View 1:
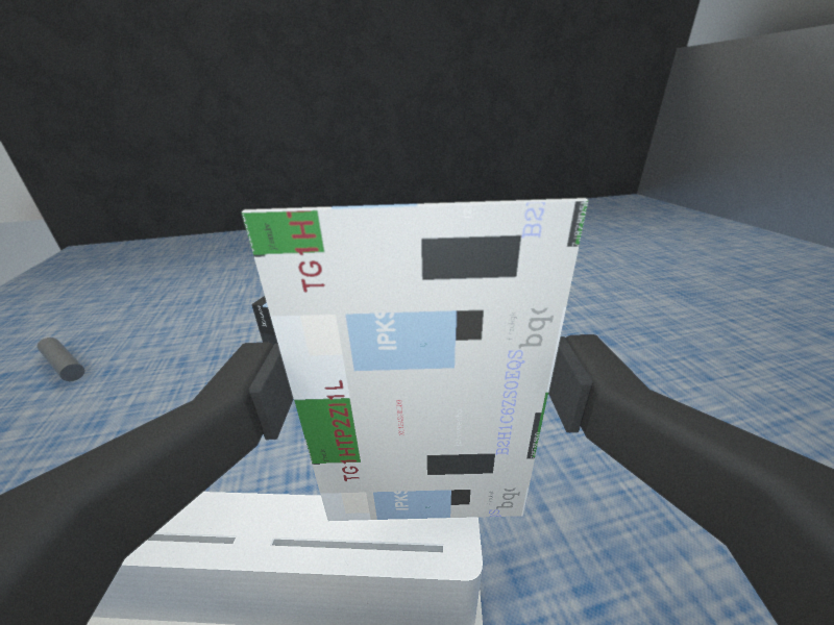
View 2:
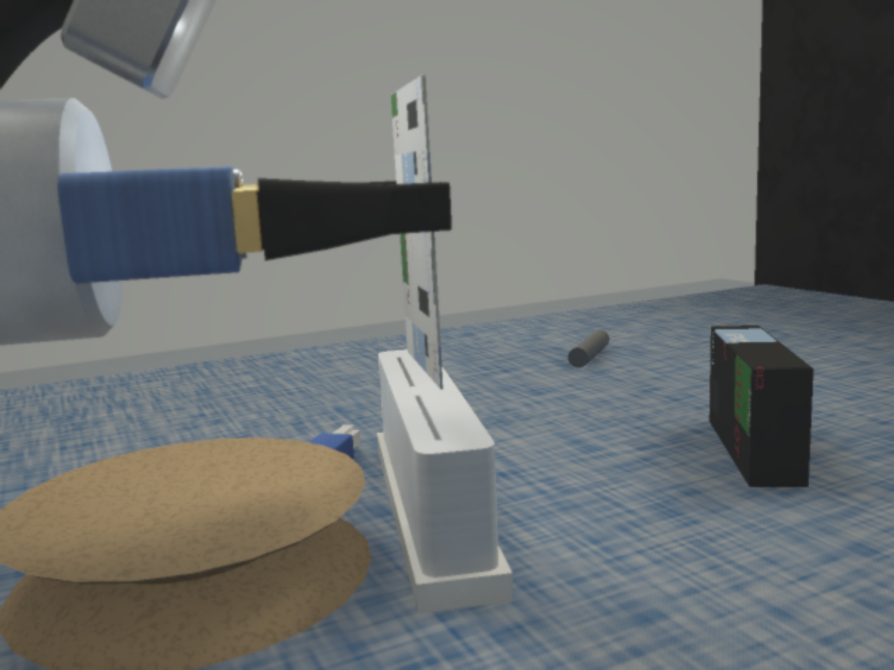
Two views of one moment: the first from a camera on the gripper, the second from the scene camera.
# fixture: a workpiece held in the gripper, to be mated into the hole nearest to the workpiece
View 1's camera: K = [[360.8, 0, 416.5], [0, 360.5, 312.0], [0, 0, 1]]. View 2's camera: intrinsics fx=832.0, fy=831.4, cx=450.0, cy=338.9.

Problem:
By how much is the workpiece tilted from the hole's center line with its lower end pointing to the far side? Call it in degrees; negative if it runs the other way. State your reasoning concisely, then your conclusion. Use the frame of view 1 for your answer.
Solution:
If it were straight, the workpiece would be seen about 30° from end-on
It's seen about 30° from end-on
Its upper end leans 30 - 30 = 0°
Answer: 0

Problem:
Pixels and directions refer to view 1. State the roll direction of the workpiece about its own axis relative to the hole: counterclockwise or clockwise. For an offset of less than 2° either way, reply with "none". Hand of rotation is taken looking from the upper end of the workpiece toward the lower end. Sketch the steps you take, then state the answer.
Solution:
Across its lower end, its midline runs from [333, 519] to [517, 514]
Matched to the hole, that would run from [334, 514] to [518, 520]
So it's rolled about 3° counterclockwise
Answer: Counterclockwise

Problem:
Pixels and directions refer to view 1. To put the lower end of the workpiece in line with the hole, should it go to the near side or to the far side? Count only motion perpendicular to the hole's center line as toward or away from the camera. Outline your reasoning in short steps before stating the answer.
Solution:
View 1: lower end at [425, 517], hole at [356, 544]
View 2: lower end at [423, 369], hole at [427, 415]
Let g be the gap along the axis, d the offset away from view 1's camera, and s the offset to the right in view 1
s ≈ 20.9 mm
In view 1 it looks 0.4 mm out along the axis: 0.48 g + 0.87 d - 0.14 s = 0.4
In view 2 it looks 14.5 mm out along the axis: 0.96 g + 0.1 d - 0.27 s = 14.5
Solving: g = 21.8 mm, d = -8.2 mm
Answer: Far side

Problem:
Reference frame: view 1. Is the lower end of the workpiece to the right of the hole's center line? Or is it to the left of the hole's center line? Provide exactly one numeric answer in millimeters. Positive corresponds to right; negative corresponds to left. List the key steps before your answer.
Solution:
Lower end at [425, 517], hole at [356, 544]
Gap along the axis ≈ 21.9 mm
Pushed straight in, it lands at [426, 558]
Its miss has a component of 67.6 px right
Scale that way ≈ 3.23 px/mm
Offset = 67.6 / 3.23 = 20.9 mm
Answer: 20.9
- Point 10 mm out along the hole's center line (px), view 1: [353, 527]
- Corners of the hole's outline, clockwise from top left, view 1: [275, 538], [441, 545], [441, 551], [272, 544]
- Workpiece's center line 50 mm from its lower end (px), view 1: [420, 380]
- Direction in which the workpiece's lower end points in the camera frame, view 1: [0.03, 0.86, 0.51]
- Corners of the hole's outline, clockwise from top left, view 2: [414, 395], [419, 395], [441, 439], [435, 439]
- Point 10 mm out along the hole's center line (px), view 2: [425, 387]
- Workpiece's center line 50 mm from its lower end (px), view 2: [413, 209]
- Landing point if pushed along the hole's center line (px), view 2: [427, 435]

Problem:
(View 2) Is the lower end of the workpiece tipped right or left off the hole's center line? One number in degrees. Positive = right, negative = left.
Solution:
0

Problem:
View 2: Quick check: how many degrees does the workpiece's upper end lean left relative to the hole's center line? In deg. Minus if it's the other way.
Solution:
0
